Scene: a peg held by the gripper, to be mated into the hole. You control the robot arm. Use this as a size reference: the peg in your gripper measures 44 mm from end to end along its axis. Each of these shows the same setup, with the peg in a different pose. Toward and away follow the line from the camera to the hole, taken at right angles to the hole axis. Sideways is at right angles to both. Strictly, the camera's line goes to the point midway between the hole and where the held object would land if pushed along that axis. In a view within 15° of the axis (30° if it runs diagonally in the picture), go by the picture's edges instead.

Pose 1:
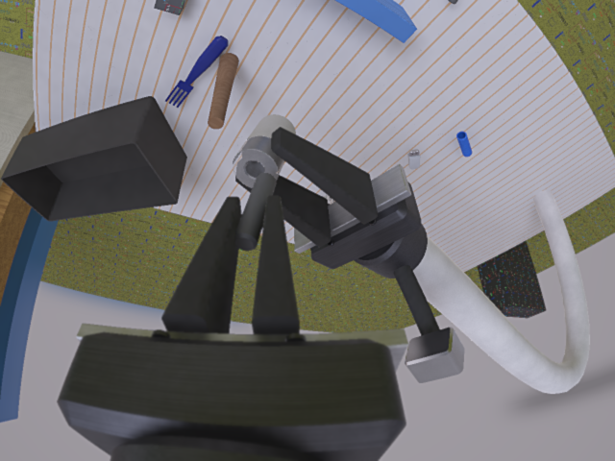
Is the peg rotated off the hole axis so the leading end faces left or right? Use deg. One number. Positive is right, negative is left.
-4.1

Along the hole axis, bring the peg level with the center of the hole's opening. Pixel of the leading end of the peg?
[270, 172]

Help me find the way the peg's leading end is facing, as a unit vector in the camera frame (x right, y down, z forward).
[0.13, -0.66, 0.74]

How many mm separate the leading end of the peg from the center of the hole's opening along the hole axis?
6.6 mm

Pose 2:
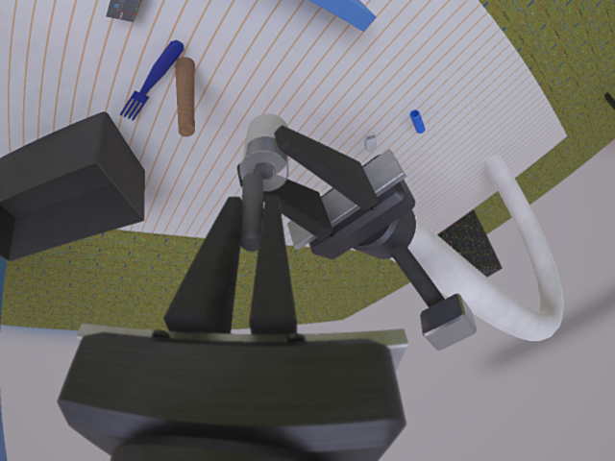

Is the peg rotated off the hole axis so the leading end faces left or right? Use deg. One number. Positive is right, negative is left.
-4.1

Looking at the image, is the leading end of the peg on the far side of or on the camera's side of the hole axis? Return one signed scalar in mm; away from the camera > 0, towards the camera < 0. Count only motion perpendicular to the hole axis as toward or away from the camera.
2.6

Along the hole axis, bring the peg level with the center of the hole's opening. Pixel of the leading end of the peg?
[253, 175]

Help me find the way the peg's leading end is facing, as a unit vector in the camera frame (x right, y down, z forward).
[-0.10, -0.67, 0.73]

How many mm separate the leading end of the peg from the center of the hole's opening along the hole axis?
3.8 mm

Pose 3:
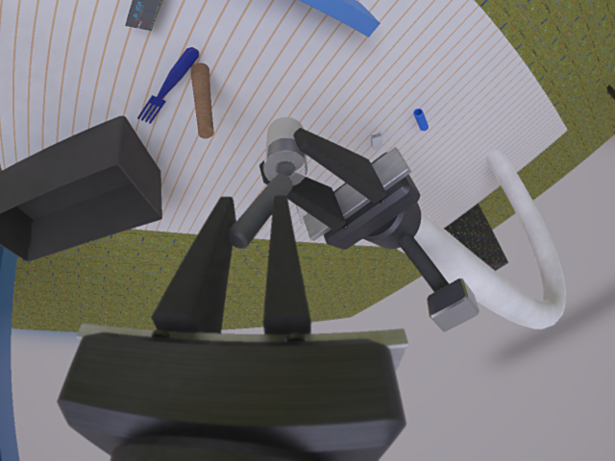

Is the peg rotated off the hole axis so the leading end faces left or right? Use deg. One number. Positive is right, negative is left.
26.1

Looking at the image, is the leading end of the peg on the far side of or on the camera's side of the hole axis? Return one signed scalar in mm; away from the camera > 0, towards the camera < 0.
-9.7

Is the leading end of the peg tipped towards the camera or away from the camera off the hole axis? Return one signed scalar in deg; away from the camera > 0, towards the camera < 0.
-1.8

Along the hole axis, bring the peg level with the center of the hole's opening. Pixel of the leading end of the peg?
[285, 154]

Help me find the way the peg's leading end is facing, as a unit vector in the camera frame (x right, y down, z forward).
[0.42, -0.62, 0.66]

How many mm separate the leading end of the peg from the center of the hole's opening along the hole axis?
24.3 mm

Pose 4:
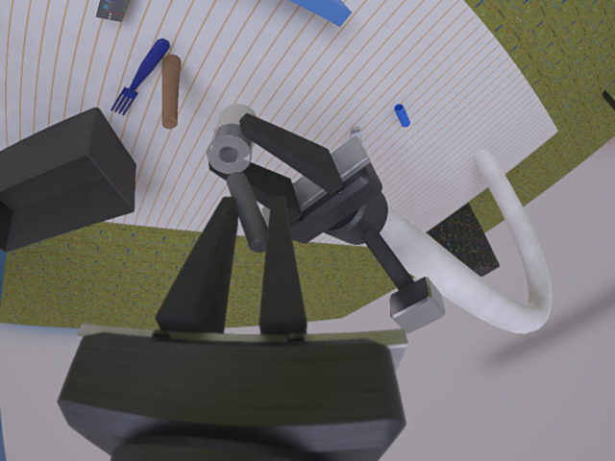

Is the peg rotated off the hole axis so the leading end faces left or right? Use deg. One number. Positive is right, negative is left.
-20.8

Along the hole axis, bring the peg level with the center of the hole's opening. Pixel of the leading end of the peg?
[240, 155]

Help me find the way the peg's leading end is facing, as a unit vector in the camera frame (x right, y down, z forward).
[-0.36, -0.70, 0.61]

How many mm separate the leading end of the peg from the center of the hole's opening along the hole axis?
21.3 mm

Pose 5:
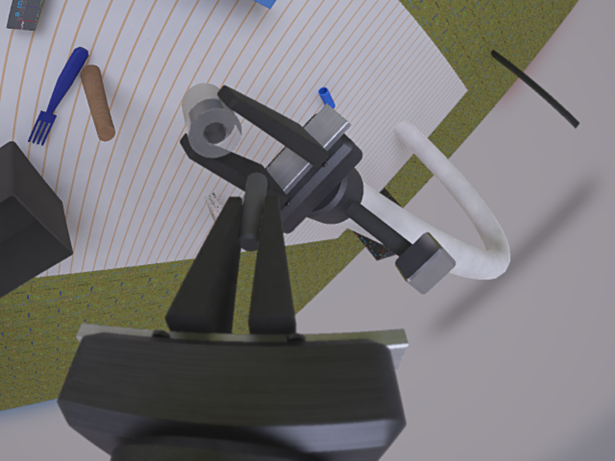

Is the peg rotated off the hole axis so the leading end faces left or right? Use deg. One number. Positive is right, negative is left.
19.5

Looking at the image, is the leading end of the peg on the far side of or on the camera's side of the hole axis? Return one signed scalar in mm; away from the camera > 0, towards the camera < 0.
30.1

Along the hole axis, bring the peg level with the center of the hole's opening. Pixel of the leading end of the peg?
[255, 175]

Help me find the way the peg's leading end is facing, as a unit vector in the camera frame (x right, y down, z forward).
[-0.03, -0.67, 0.74]

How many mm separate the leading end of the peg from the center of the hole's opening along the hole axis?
3.6 mm
